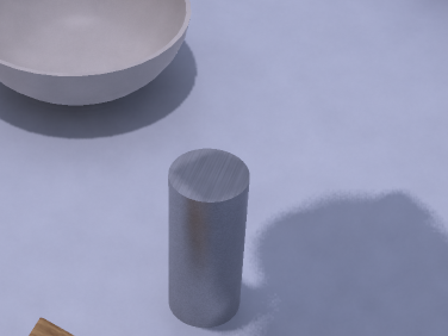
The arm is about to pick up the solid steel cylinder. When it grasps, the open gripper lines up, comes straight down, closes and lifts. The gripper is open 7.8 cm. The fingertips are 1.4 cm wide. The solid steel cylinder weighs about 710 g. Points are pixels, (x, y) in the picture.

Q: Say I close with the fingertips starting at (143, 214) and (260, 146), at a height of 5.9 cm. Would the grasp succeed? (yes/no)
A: no
